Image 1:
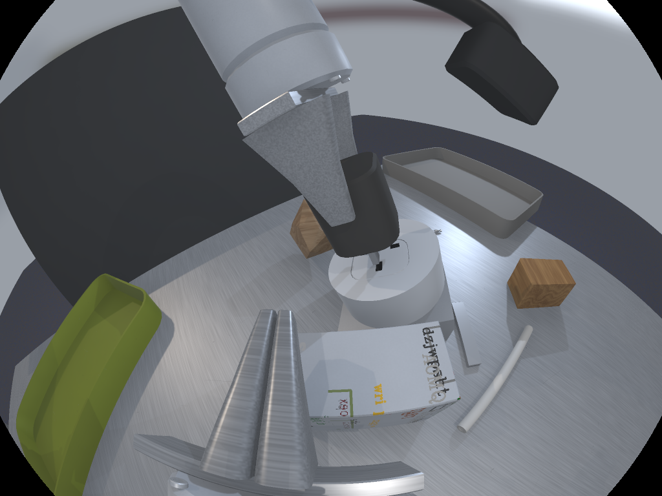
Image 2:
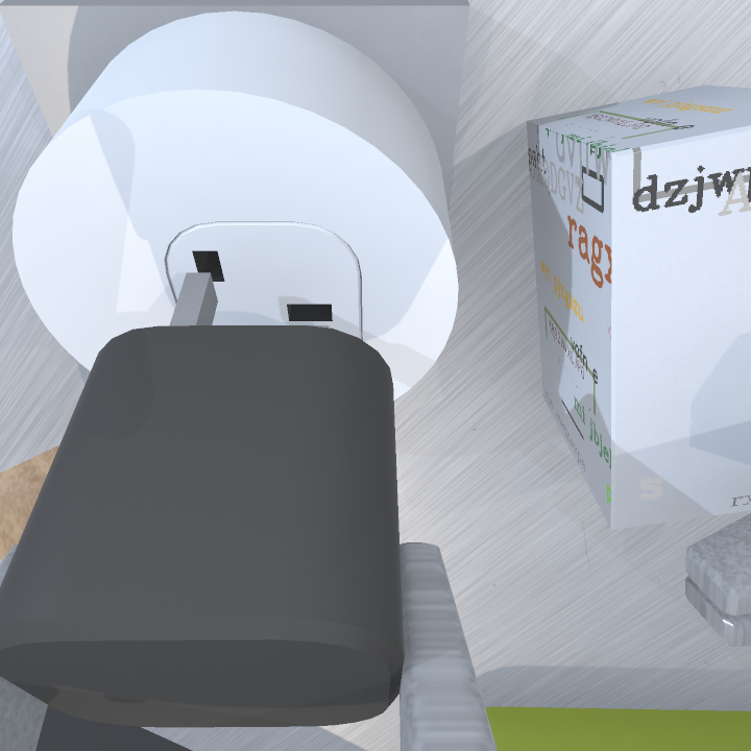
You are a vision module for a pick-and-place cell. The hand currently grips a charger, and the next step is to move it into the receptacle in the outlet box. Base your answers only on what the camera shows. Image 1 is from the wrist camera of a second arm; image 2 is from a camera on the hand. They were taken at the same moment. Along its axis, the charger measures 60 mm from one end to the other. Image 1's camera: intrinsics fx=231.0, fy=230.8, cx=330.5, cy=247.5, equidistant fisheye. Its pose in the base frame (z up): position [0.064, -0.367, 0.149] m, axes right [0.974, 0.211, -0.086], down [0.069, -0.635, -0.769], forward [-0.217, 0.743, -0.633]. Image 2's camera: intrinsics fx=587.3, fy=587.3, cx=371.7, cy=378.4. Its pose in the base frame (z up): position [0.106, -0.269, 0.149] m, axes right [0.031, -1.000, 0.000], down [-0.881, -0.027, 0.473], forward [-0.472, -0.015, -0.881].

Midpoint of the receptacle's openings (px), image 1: (379, 258)
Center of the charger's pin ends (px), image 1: (377, 252)
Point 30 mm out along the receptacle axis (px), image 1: (364, 222)
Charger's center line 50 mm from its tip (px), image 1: (347, 186)
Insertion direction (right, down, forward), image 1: [0.42, 0.74, 0.53]
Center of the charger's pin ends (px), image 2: (267, 331)
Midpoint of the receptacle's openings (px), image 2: (270, 312)
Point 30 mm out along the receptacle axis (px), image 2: (248, 442)
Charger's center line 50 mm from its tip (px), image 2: (223, 602)
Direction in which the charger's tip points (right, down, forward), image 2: [-0.01, -0.75, 0.66]
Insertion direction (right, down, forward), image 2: [0.00, -0.75, 0.66]
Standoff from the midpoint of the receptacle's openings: 5.2 mm
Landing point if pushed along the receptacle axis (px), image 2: (270, 312)
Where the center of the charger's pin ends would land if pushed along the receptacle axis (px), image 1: (379, 258)
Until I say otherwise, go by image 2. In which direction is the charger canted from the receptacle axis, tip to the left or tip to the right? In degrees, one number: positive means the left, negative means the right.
0
